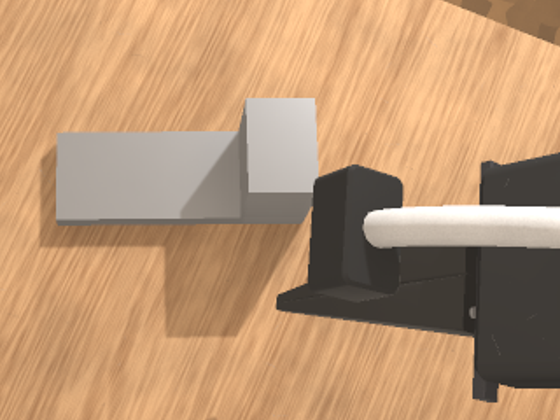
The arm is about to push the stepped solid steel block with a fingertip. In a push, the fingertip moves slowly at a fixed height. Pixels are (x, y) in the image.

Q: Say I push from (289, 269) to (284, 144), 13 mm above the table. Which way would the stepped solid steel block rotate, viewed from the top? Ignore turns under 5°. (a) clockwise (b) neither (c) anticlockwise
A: c
